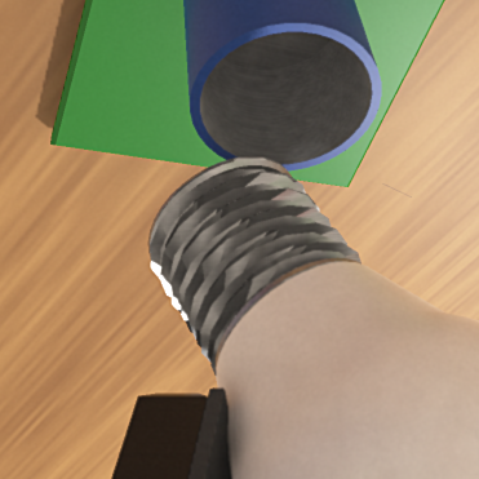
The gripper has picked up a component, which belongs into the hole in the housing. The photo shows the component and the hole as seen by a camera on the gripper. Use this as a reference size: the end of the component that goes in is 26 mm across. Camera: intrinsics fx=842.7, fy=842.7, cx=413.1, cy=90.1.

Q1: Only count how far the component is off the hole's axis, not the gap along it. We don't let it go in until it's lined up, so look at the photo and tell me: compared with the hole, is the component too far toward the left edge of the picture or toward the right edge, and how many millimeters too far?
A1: Toward the left edge, 12.3 mm
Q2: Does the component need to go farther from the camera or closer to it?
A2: Closer to the camera, by 16.2 mm.
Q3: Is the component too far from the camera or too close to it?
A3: Too far from the camera, by 16.2 mm.
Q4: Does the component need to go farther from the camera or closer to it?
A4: Closer to the camera, by 16.2 mm.
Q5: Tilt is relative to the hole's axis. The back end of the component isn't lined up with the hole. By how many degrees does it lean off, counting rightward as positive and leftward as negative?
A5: +21°
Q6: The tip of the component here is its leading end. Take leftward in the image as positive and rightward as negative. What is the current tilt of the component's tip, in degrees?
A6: 21°
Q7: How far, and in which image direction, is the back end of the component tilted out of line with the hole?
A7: 21° to the right
